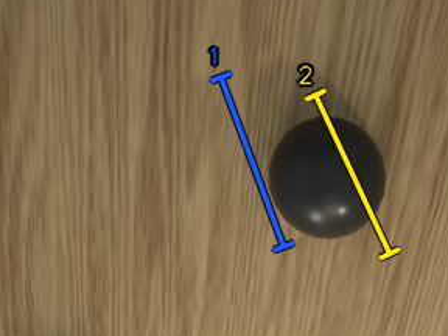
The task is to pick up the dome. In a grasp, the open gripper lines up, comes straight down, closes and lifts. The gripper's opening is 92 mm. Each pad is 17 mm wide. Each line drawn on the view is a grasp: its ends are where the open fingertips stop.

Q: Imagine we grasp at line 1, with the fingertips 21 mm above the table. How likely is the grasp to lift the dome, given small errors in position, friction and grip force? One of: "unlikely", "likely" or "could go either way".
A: unlikely
